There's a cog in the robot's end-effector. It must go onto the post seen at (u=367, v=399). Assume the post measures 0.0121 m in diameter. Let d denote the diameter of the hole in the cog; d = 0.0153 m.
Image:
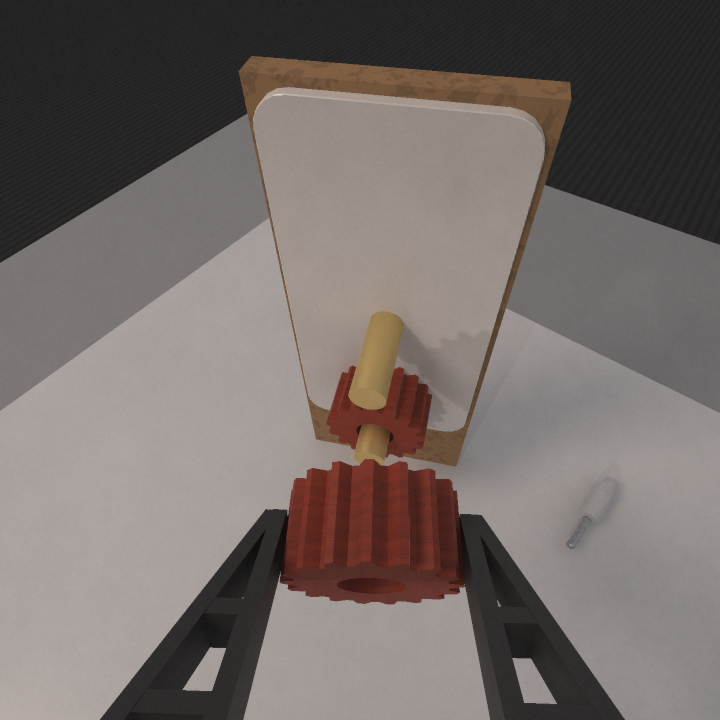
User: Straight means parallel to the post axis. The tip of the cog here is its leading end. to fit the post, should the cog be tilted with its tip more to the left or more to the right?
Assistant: right

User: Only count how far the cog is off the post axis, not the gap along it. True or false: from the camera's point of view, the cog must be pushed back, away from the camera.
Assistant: True

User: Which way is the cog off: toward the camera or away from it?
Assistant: Toward the camera, 16 mm.

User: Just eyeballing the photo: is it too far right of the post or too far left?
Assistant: It's too far right.

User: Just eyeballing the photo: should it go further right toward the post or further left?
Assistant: It should go further left.
